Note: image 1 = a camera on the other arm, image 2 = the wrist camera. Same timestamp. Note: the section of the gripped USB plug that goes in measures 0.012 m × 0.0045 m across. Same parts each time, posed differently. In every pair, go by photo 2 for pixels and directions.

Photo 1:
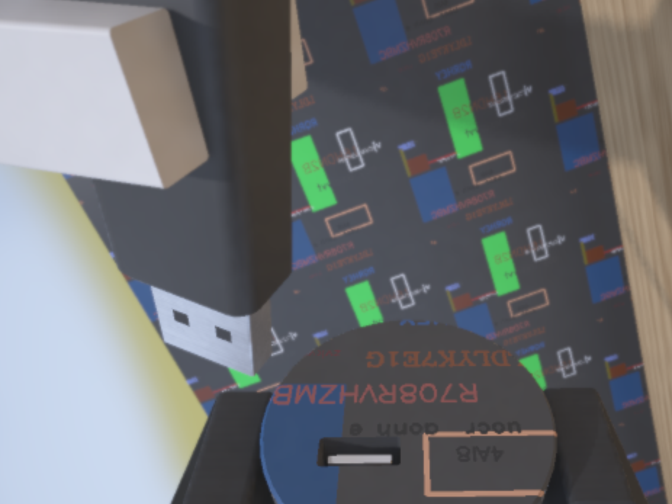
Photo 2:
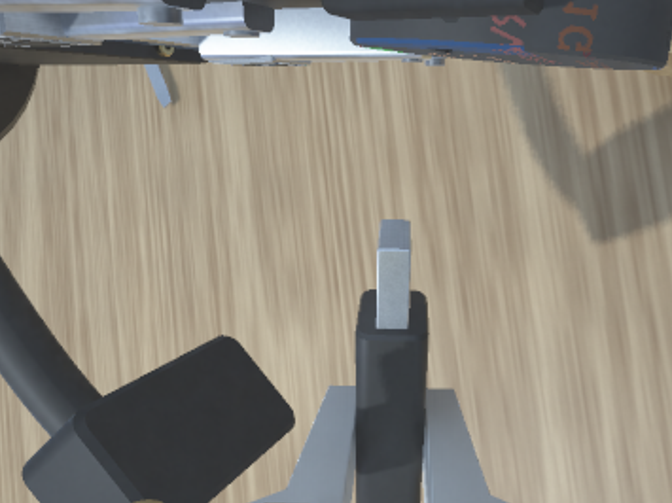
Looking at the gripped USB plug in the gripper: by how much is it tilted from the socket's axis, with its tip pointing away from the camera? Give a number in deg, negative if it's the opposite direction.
-8
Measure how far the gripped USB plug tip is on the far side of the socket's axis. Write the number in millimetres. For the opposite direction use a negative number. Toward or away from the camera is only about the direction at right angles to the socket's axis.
-13.8
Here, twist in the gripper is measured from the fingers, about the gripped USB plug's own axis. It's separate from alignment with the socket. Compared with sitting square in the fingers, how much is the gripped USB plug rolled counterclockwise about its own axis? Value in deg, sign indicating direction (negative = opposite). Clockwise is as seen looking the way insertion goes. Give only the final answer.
0

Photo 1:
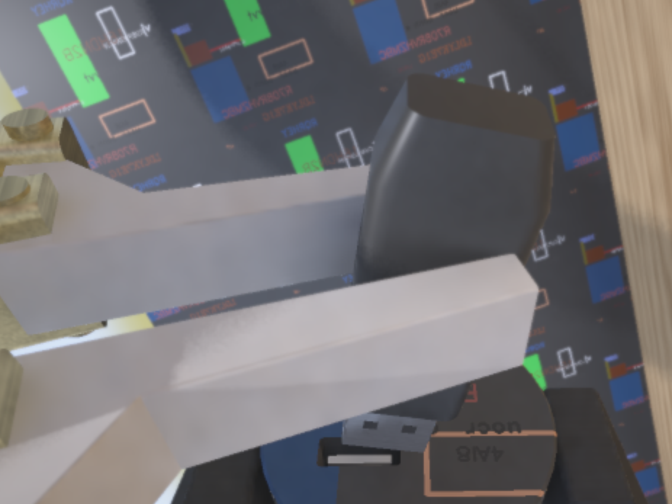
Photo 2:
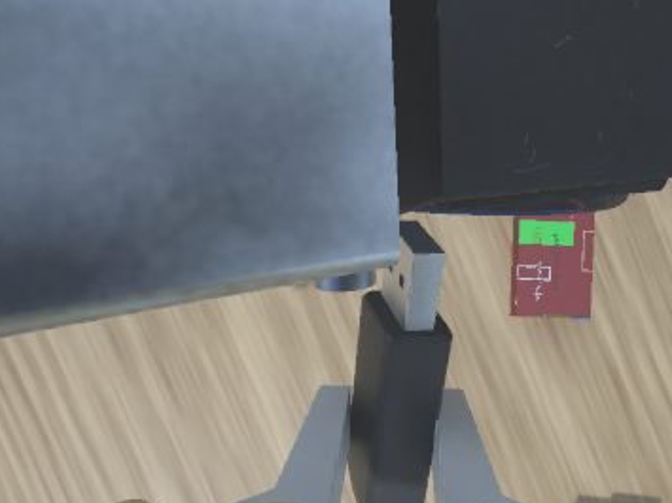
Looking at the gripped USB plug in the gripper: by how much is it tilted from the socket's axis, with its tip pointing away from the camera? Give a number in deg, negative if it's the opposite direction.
-10
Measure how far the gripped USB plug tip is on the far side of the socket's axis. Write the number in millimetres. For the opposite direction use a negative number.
+3.4
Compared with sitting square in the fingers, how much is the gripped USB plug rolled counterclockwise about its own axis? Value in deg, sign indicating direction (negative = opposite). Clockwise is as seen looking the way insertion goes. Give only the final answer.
-17

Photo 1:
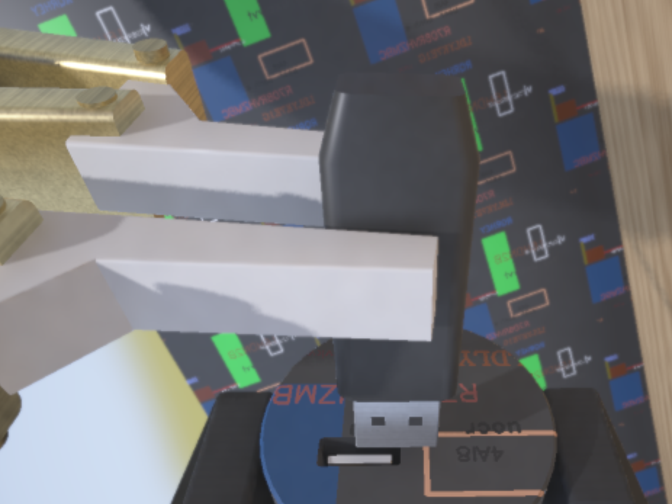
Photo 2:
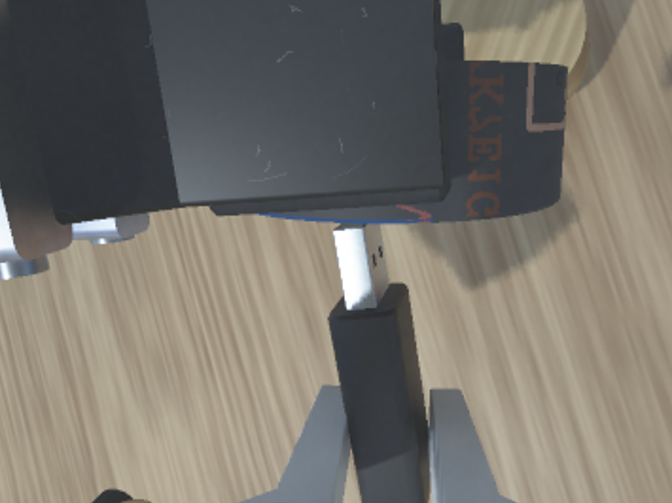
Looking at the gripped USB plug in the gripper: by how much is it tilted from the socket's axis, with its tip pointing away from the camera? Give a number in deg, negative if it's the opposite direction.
0
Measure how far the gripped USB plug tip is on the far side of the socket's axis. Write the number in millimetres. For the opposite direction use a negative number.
+5.5
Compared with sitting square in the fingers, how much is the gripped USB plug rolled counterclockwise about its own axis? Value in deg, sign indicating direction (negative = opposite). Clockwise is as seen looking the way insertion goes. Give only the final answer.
+8
